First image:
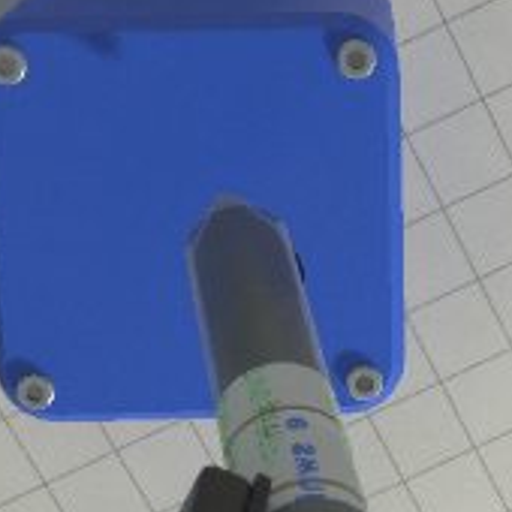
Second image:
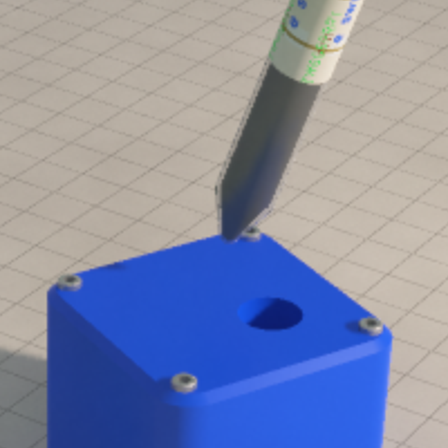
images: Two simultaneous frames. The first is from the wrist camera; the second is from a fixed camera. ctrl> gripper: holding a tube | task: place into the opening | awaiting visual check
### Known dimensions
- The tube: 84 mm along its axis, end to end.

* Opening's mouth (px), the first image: [254, 279]
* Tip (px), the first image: [226, 203]
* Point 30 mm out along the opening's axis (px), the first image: [240, 361]
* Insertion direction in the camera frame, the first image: [-0.06, -0.32, 0.94]
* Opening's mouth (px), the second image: [270, 313]
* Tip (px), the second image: [226, 239]
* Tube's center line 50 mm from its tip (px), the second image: [314, 29]
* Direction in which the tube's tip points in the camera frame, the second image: [-0.32, 0.69, 0.64]
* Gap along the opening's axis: 10.7 mm
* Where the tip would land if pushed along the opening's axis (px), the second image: [224, 286]
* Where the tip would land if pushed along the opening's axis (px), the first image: [232, 180]
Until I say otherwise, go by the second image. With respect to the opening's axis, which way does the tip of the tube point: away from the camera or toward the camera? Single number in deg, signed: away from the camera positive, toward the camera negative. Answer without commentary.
7
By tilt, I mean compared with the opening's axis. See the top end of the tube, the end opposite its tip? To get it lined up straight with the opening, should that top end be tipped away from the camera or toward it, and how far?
Away from the camera, 7 degrees.
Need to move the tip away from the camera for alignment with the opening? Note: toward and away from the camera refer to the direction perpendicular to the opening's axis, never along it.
No
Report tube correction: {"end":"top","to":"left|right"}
{"end":"top","to":"left"}
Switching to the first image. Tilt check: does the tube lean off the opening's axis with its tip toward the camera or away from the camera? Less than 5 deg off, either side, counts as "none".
Toward
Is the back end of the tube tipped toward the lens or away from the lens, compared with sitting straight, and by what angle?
Away from the lens, 13°
